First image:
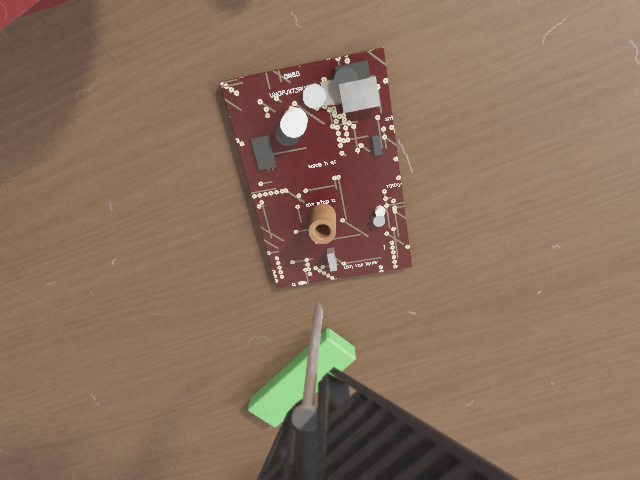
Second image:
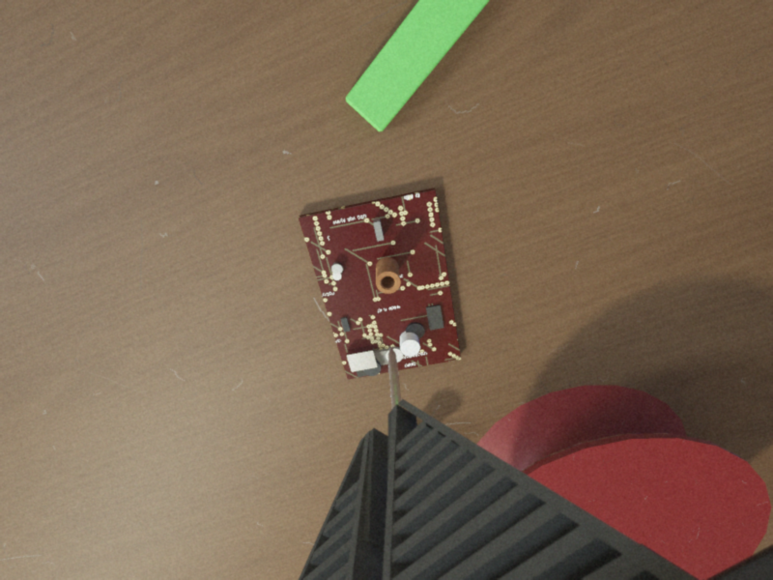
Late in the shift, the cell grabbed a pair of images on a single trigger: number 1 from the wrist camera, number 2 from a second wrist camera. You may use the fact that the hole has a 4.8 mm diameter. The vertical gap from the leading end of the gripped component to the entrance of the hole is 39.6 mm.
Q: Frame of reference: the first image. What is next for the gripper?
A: It's lined up and straight, so slide it straight in.
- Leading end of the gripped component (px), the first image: (318, 302)
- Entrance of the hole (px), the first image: (322, 231)
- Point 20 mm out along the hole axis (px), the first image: (320, 262)
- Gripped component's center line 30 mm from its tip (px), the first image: (309, 394)
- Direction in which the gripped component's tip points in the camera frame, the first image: [0.05, -0.41, 0.91]
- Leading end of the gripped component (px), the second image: (391, 347)
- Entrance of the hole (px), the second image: (388, 282)
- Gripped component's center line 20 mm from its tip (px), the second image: (396, 400)
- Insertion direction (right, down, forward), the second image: [-0.03, -0.43, 0.90]
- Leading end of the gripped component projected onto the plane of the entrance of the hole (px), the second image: (388, 282)
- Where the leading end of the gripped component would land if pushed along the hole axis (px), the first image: (322, 232)
